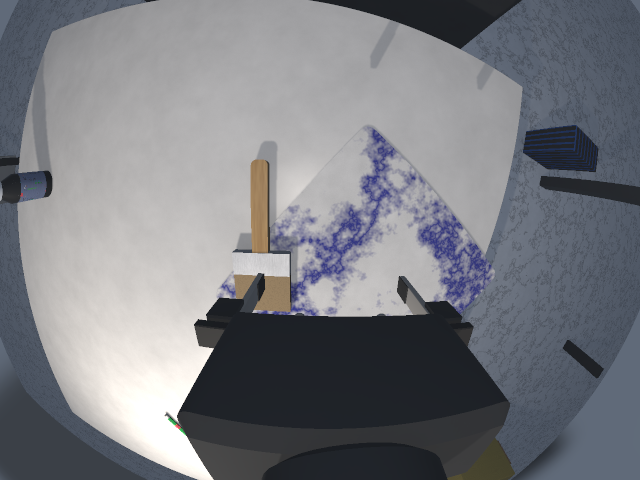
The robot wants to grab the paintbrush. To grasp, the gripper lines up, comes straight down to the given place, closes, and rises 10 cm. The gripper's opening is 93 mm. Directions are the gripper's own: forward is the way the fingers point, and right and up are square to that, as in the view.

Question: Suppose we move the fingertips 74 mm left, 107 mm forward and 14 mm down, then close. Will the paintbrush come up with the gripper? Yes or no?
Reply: Yes

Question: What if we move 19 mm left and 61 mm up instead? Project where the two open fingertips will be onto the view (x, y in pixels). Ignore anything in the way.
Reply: (235, 191) and (379, 194)

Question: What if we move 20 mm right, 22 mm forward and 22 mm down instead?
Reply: (295, 296) and (408, 297)

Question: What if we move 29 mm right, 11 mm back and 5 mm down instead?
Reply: (305, 296) and (438, 295)

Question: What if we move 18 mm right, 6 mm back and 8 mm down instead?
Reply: (289, 296) and (421, 296)

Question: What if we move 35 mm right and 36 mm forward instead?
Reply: (316, 265) and (423, 266)

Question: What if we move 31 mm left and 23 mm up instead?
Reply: (220, 248) and (357, 252)

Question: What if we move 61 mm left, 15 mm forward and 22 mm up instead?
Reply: (193, 242) and (312, 246)

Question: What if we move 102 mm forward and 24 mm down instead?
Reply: (284, 265) and (369, 267)
